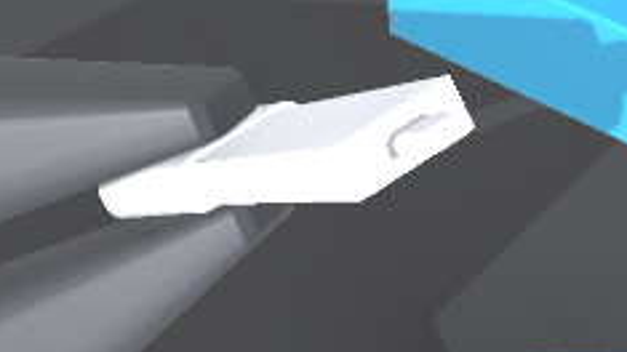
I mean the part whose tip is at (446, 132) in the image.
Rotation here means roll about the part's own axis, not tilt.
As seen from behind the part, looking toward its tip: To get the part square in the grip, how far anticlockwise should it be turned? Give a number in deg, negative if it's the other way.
5
